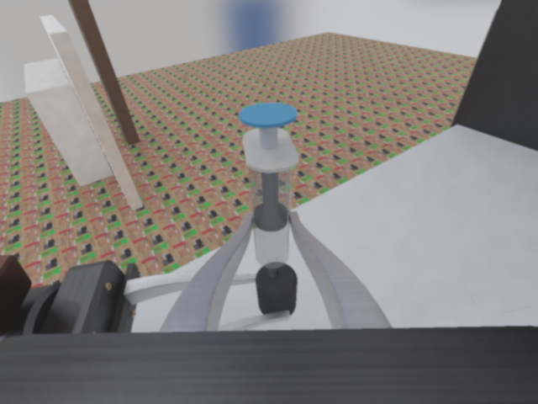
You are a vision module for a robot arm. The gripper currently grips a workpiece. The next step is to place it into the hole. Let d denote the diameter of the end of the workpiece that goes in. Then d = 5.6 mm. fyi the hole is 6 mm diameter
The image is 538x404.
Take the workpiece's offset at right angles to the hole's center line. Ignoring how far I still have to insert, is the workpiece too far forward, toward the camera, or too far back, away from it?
It's too far forward.
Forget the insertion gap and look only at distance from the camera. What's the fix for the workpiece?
Move it away from the camera.
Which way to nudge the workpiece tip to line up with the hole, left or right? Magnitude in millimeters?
1 mm right
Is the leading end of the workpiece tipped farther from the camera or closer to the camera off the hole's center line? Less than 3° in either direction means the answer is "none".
closer
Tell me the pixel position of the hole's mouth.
(273, 271)
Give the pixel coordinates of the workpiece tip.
(272, 274)
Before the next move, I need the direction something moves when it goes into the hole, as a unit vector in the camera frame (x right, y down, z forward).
[0.05, 0.73, 0.68]
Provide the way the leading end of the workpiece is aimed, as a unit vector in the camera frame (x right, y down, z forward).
[0.04, 0.78, 0.62]
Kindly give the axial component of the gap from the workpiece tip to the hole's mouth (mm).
3
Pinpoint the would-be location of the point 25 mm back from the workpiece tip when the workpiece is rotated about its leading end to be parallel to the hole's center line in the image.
(271, 250)
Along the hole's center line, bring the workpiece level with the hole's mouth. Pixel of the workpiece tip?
(272, 276)
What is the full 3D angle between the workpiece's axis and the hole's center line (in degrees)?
5
